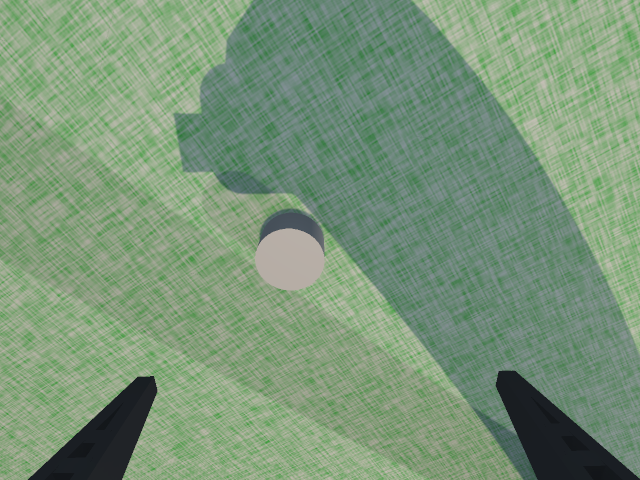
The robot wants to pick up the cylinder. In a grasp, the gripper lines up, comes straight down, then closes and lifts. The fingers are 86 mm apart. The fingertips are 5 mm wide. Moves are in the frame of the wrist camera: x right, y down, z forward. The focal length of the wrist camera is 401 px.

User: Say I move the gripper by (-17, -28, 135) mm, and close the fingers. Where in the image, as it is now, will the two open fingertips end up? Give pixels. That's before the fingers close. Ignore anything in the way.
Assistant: (220, 253) and (366, 251)

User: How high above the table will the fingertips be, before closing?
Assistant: 15 mm

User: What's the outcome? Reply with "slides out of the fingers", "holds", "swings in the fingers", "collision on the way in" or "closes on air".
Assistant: holds

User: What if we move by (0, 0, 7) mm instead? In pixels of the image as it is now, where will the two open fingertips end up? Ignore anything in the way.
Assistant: (166, 374) and (485, 369)

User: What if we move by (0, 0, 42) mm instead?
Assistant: (204, 341) and (444, 337)
